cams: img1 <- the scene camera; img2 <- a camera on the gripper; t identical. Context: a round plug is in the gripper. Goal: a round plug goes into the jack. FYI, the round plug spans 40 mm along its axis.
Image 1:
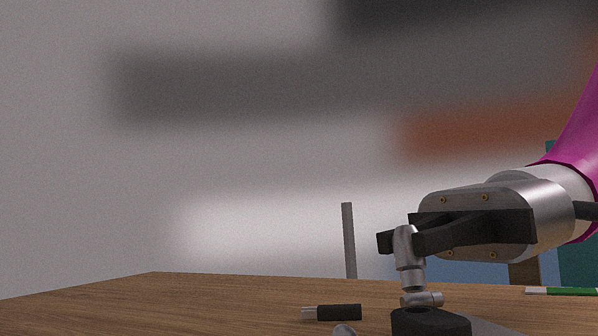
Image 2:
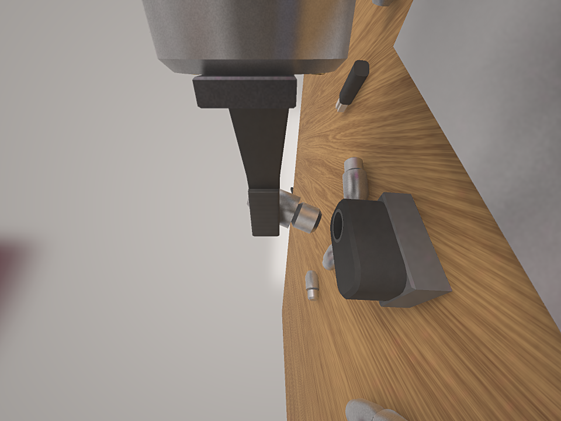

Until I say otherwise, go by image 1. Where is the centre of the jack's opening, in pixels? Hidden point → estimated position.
x=417, y=310
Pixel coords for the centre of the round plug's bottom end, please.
x=414, y=291
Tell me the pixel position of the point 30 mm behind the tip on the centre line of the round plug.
x=407, y=242
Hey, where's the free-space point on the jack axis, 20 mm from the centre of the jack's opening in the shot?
x=414, y=276
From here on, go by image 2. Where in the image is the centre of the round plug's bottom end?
x=318, y=222
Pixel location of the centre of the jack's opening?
x=337, y=225
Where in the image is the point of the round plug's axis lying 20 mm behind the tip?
x=284, y=208
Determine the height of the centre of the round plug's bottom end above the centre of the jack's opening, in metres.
0.0107 m
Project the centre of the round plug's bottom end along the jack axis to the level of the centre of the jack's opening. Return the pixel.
x=337, y=223
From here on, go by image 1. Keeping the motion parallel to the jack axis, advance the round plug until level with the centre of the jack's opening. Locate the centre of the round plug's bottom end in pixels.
x=416, y=309
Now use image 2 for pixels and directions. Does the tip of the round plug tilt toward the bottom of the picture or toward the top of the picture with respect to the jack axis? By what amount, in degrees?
Down, 19°
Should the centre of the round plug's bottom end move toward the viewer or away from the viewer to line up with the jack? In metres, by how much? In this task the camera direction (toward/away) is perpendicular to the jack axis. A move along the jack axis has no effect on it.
Toward, 0.0006 m
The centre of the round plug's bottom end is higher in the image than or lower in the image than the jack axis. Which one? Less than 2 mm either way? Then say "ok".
ok
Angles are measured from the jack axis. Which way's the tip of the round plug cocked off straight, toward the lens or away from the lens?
Toward
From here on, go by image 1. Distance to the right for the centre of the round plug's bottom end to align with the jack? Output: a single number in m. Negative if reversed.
0.0006
